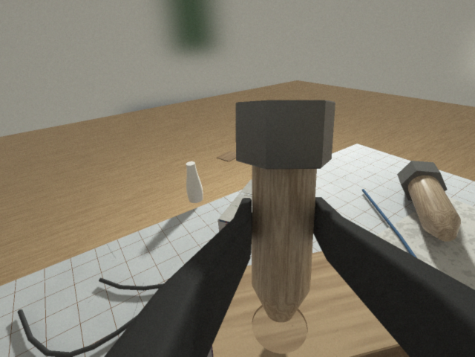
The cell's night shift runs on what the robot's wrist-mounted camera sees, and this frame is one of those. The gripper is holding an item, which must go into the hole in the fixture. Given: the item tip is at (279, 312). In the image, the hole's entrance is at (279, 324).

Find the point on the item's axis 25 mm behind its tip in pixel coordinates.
(280, 272)

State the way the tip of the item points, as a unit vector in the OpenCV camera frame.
[0.01, 0.98, 0.21]

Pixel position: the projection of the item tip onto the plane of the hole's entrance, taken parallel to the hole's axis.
(279, 324)

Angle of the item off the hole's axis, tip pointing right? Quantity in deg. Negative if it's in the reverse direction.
0

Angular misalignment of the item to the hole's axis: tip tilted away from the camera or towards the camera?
Towards

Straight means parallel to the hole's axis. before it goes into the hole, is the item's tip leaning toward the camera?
yes

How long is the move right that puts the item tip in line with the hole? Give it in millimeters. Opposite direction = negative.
0
